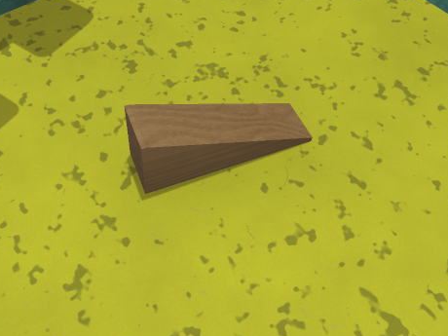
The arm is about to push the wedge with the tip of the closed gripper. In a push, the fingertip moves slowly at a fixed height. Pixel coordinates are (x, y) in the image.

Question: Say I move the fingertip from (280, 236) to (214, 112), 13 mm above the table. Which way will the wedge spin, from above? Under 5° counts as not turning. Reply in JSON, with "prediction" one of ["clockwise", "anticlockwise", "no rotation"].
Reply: {"prediction": "anticlockwise"}

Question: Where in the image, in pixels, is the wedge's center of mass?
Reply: (200, 139)

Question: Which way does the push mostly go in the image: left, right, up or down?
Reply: up
